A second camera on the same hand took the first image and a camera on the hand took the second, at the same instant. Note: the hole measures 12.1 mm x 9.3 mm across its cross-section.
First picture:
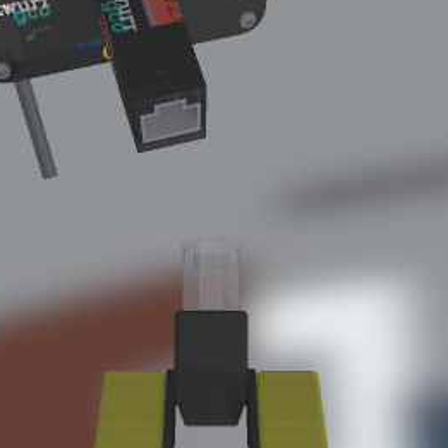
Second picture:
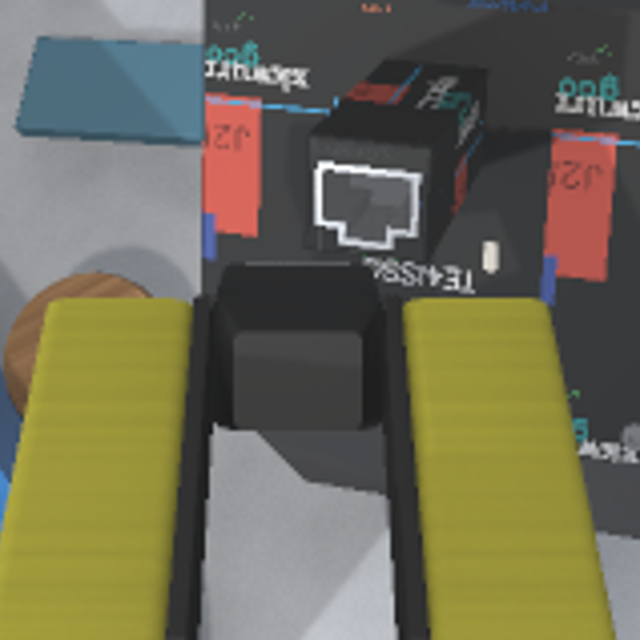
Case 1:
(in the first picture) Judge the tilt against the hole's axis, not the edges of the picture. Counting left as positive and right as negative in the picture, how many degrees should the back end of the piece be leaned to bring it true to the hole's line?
-17°
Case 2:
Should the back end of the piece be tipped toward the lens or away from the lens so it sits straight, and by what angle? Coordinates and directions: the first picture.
Toward the lens, 9°
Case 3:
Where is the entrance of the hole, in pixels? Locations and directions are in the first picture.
[171, 123]
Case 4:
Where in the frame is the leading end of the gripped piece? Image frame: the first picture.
[211, 246]
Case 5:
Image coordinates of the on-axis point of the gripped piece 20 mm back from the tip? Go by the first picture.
[211, 339]
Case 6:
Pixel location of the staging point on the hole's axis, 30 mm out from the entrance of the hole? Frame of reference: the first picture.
[207, 236]
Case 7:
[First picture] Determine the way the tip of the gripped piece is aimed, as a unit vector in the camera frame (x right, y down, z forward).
[0.00, -1.00, 0.09]
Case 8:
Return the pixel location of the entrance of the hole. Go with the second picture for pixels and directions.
[366, 199]
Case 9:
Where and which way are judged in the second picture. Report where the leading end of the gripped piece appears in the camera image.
[297, 290]
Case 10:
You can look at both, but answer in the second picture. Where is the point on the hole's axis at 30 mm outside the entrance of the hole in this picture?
[304, 281]
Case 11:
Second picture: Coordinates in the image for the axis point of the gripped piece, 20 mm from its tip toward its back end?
[297, 331]
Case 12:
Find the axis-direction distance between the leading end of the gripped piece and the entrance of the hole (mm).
32.5 mm
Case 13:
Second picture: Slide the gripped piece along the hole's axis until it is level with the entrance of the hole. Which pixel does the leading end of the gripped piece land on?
[366, 199]
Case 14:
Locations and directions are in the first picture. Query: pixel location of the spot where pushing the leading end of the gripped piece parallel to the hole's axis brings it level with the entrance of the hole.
[171, 123]
